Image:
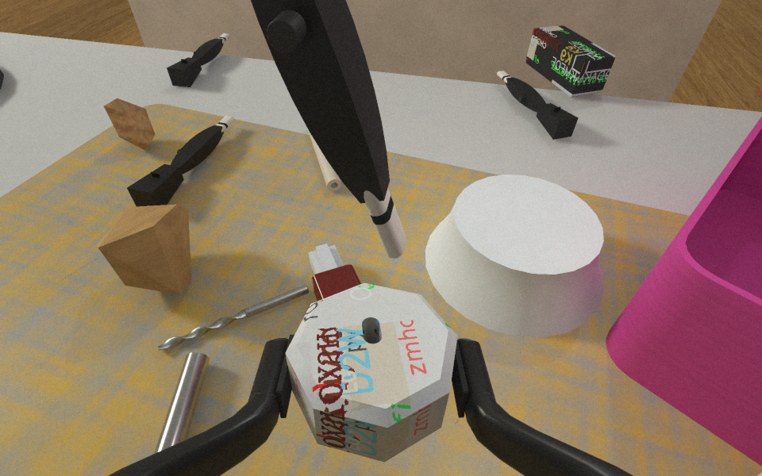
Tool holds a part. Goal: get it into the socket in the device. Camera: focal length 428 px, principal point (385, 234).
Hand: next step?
Swing the part's tail end 19° to the right and 4° away from the viewer, pivoting on its leading end. Turn it 20° anticlockwise, as seen from its tail end. Move the part 4 mm to the left. Then guide it straight in.
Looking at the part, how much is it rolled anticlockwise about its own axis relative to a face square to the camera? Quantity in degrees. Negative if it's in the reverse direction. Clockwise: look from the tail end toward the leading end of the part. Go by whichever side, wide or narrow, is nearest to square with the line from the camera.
-24
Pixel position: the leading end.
(396, 246)
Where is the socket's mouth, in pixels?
(371, 330)
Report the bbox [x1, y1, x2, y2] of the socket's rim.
[361, 317, 381, 343]
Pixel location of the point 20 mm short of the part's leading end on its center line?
(360, 155)
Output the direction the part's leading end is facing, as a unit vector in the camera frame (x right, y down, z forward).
[0.29, 0.71, 0.64]
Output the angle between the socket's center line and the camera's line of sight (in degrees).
39
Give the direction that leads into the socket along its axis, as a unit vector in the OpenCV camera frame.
[-0.04, 0.78, 0.62]
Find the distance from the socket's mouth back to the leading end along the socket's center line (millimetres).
24
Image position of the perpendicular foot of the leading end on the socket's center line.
(374, 246)
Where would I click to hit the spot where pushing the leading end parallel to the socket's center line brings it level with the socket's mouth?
(390, 329)
